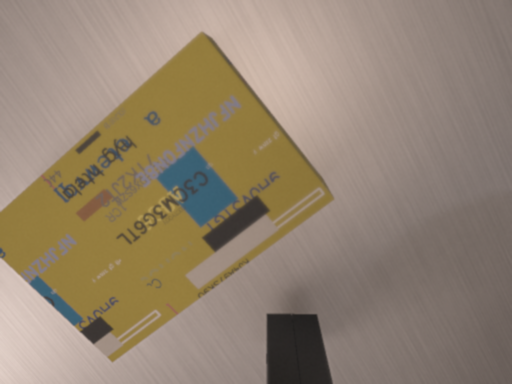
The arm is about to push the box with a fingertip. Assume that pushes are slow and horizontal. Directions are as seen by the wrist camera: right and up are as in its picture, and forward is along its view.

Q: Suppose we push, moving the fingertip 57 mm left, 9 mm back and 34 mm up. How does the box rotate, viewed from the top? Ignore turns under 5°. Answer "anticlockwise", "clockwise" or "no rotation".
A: clockwise

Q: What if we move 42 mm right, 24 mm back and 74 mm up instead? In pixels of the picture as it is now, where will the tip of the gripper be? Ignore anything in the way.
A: (457, 84)
